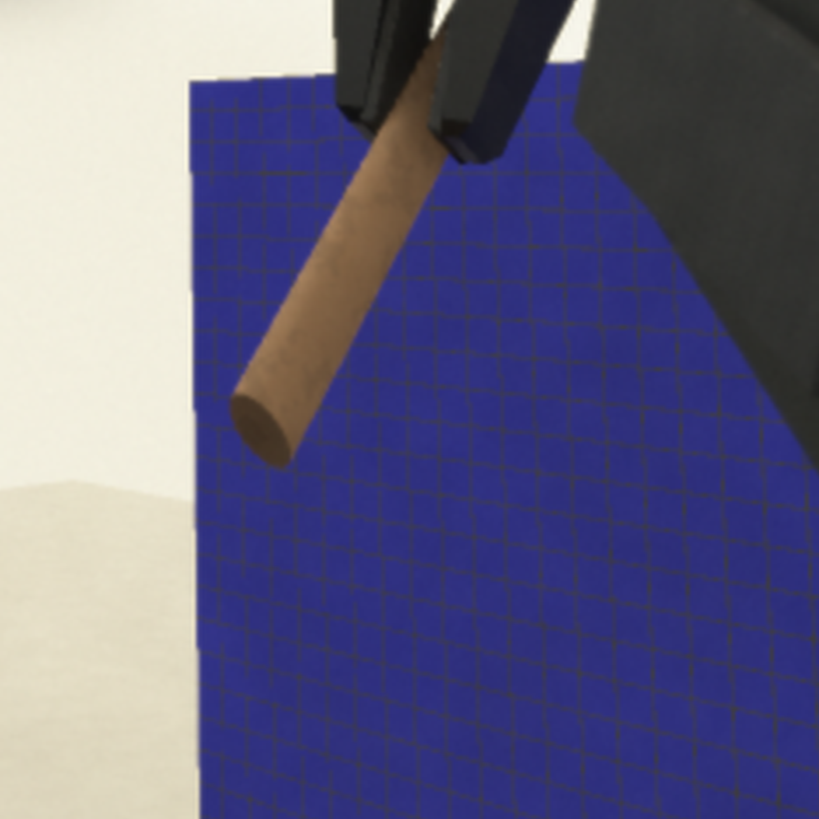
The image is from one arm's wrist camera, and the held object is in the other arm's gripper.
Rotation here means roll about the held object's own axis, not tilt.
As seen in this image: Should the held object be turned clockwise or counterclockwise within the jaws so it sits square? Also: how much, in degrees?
15° clockwise

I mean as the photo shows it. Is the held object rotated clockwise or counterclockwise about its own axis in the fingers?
counterclockwise
